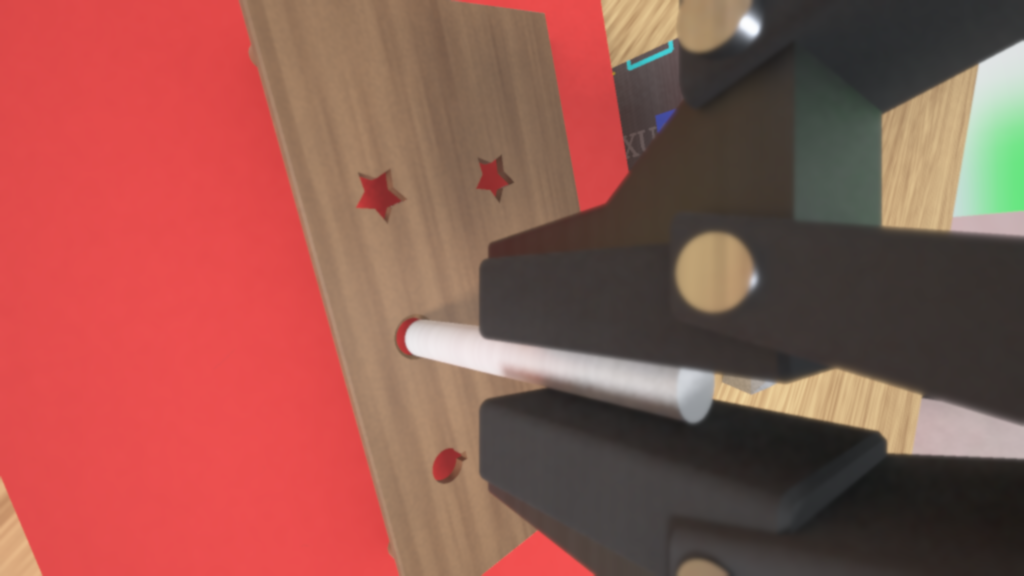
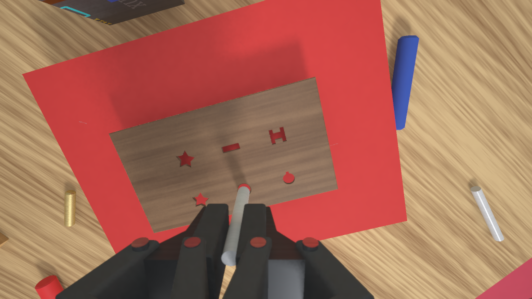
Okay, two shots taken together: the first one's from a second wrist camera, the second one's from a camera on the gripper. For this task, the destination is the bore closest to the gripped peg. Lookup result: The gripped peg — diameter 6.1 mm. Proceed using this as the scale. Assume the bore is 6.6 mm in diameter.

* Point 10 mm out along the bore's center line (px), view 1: (445, 341)
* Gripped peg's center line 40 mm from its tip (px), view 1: (607, 370)
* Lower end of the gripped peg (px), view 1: (422, 337)
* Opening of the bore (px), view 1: (415, 336)
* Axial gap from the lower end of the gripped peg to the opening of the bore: 2.3 mm
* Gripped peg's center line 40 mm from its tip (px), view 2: (234, 239)
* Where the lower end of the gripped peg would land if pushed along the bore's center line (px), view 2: (244, 189)
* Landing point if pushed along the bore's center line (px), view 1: (415, 336)
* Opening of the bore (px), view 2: (244, 189)
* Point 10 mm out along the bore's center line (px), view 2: (242, 198)
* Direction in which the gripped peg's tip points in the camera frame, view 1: [-0.63, 0.00, 0.78]
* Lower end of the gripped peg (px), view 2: (243, 191)

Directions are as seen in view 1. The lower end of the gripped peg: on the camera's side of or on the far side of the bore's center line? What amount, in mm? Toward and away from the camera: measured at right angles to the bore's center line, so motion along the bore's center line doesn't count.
0.0 mm
